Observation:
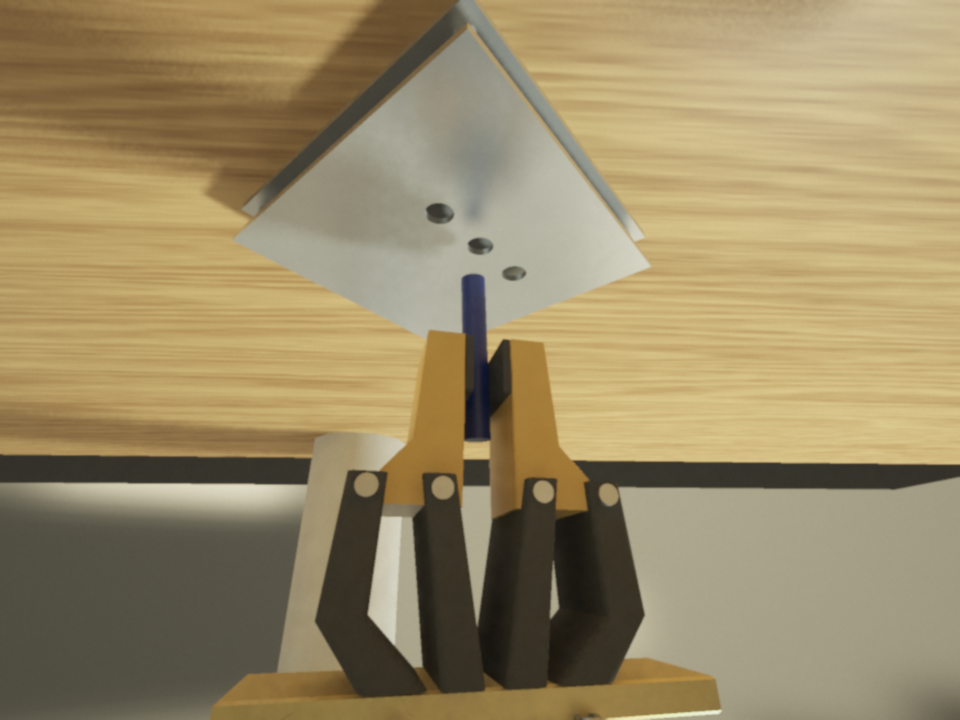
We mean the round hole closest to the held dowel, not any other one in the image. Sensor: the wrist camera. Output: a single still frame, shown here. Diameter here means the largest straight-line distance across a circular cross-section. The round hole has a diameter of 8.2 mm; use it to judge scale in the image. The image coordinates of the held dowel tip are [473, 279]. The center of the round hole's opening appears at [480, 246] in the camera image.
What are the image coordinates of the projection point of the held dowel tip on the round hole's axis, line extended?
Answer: [480, 279]
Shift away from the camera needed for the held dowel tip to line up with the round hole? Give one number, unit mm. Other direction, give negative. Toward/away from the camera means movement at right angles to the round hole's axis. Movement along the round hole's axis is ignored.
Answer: 0.1
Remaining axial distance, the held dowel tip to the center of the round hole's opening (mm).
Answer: 12.3 mm
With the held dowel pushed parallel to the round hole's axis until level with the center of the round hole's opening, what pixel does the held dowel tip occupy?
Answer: [473, 246]
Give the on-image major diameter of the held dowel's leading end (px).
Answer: 24 px
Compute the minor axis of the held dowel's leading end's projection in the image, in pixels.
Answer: 12 px
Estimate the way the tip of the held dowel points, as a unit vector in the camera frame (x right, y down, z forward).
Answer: [-0.03, -0.94, 0.34]
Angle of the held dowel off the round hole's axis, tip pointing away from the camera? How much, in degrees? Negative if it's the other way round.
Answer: -6
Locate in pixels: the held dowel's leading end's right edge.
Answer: [485, 279]
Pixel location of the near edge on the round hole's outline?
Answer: [480, 237]
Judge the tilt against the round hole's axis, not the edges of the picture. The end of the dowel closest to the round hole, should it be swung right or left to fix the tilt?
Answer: It should be swung right.
